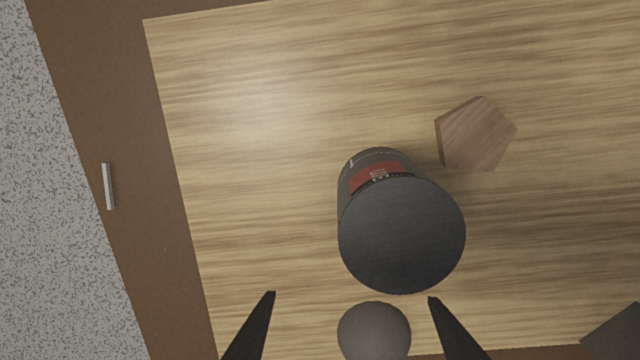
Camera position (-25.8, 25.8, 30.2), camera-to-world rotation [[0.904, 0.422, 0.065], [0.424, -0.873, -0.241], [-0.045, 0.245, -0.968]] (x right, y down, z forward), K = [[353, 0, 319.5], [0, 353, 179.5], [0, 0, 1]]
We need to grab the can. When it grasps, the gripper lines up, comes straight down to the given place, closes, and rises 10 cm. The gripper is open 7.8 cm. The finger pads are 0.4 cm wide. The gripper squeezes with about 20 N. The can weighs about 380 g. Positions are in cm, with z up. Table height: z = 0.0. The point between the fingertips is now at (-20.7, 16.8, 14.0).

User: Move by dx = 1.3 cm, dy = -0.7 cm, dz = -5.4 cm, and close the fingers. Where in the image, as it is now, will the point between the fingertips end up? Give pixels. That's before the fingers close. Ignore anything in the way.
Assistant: (359, 266)

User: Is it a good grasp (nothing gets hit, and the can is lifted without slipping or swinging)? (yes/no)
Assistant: no

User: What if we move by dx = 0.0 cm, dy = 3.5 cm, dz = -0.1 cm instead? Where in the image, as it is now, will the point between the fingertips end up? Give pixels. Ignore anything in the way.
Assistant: (381, 238)

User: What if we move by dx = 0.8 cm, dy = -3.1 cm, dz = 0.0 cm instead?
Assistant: (338, 348)
